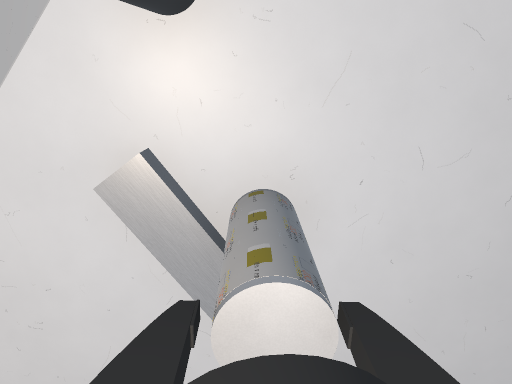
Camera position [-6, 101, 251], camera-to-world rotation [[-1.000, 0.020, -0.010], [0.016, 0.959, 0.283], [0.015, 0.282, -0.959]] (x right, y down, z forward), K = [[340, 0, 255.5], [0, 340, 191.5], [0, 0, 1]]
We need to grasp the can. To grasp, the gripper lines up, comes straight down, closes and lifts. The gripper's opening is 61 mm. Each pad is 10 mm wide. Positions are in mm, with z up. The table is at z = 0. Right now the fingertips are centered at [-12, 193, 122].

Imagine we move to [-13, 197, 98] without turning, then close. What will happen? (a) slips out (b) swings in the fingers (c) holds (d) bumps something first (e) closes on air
c

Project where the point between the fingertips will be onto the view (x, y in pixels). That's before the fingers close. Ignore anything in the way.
[269, 287]

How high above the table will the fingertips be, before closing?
98 mm
